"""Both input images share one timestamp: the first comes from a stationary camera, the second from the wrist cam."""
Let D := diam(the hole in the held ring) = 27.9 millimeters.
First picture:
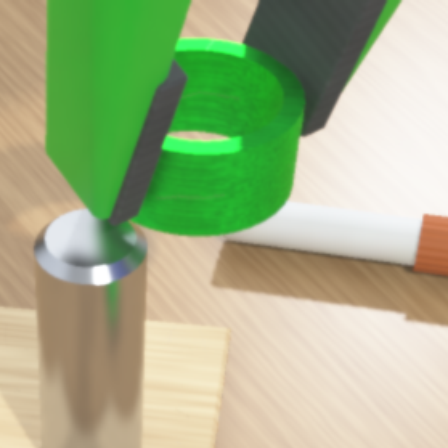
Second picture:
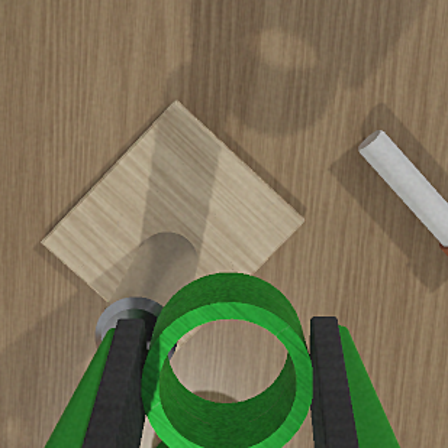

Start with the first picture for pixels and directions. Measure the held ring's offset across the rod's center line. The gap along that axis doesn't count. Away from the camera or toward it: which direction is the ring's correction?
Toward the camera.

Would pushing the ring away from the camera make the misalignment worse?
Yes

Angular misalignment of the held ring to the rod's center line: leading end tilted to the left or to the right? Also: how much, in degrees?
1.6 degrees left

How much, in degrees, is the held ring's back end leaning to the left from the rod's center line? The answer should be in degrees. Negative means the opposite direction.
-1.6

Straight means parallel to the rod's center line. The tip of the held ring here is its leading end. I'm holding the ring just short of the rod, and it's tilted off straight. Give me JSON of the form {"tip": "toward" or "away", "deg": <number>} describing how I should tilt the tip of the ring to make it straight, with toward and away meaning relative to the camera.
{"tip": "away", "deg": 2.3}
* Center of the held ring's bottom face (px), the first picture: (193, 176)
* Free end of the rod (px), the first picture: (90, 237)
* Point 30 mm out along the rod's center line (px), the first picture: (89, 90)
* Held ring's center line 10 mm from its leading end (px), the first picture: (197, 128)
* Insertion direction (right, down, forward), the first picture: [0.05, 0.67, 0.74]
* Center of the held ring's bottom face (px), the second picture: (228, 345)
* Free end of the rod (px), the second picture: (134, 340)
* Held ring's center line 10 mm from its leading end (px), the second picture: (228, 367)
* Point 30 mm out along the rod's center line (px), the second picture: (101, 420)
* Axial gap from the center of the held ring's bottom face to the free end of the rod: 0.27 cm
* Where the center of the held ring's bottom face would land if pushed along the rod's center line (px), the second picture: (228, 339)
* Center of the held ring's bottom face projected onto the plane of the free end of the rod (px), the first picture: (192, 189)

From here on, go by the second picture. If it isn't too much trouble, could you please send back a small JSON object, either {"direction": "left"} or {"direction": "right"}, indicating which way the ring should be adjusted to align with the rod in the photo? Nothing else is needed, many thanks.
{"direction": "left"}

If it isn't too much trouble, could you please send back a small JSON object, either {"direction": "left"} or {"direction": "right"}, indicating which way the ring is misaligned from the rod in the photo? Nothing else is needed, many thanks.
{"direction": "right"}
